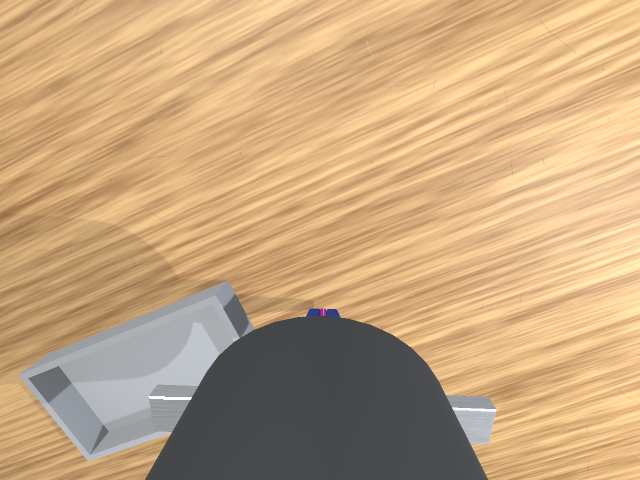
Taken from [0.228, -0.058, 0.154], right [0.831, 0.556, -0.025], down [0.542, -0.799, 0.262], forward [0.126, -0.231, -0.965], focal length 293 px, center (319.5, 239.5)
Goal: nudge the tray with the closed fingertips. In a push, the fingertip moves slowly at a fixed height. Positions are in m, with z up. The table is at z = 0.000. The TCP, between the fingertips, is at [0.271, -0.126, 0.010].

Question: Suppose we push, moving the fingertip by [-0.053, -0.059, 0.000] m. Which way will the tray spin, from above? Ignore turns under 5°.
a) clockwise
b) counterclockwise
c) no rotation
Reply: b

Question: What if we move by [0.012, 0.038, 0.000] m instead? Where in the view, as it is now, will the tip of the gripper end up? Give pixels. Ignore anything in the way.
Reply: [383, 270]

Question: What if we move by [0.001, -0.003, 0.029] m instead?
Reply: [319, 351]
